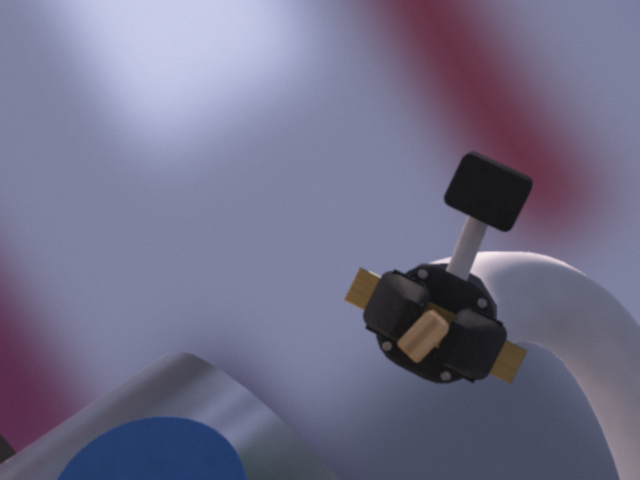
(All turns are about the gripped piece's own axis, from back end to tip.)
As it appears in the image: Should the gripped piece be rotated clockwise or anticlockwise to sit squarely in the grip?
Anticlockwise
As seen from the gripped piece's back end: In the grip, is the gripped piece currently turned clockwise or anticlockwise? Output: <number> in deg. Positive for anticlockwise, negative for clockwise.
17
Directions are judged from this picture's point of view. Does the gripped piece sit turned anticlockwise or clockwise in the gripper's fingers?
Clockwise
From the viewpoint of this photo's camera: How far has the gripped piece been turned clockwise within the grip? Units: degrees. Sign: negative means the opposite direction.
17
